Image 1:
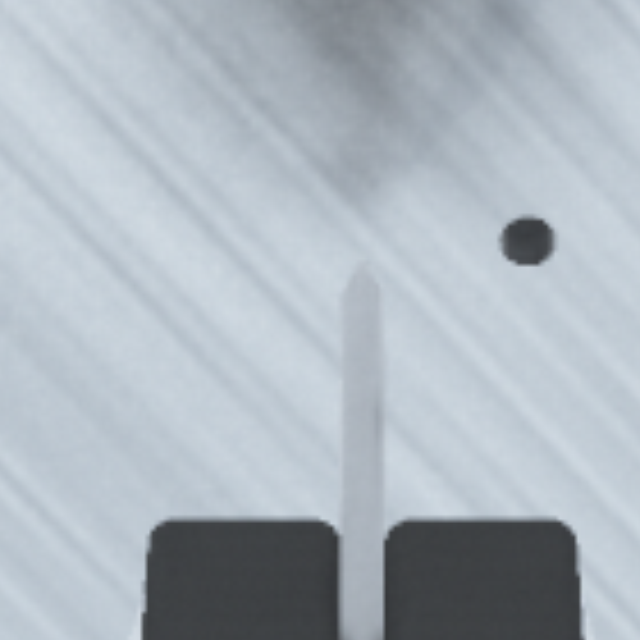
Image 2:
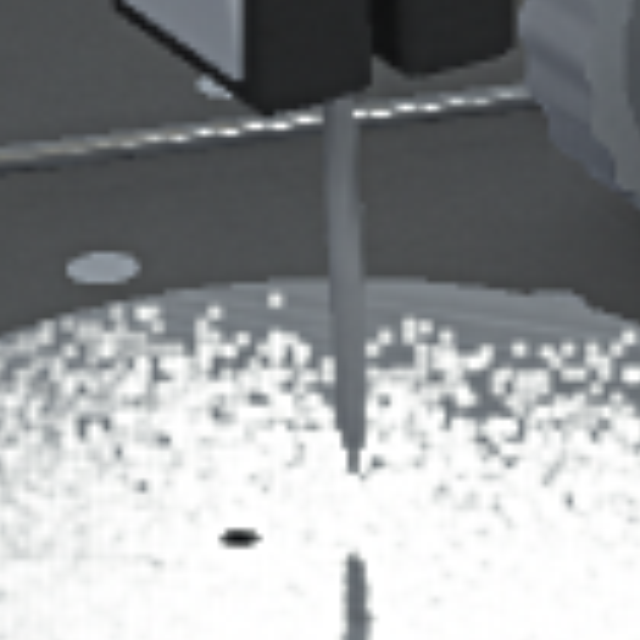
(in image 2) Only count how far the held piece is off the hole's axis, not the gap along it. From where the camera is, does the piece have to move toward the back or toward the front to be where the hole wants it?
front
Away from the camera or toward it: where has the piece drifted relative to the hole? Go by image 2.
Away from it
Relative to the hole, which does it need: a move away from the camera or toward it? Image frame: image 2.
toward
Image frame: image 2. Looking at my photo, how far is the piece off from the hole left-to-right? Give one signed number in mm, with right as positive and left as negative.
+6.6 mm
